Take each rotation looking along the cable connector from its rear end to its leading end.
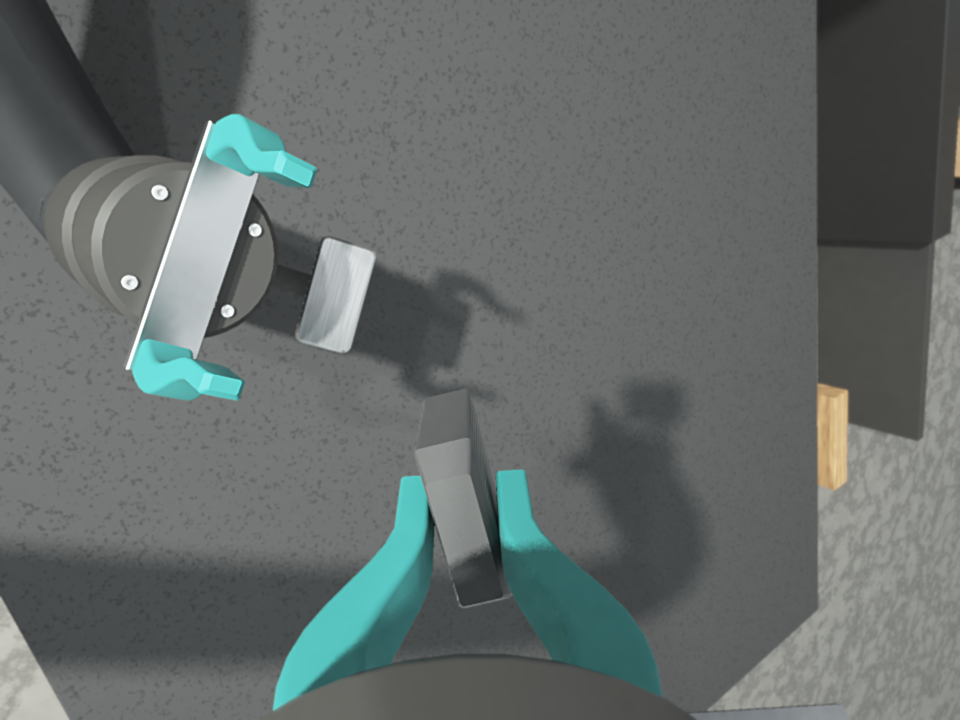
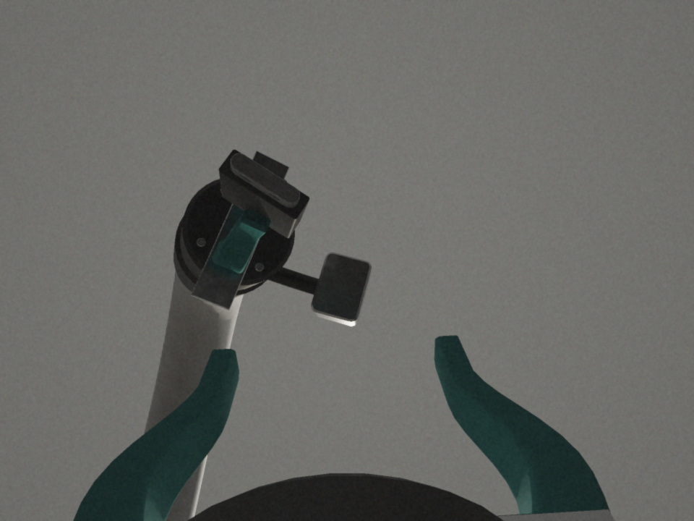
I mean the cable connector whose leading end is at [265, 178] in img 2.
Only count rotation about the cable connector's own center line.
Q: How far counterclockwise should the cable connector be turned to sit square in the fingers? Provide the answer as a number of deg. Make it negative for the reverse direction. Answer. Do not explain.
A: -11
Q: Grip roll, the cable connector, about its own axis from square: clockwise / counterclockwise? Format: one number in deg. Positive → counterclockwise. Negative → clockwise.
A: 11
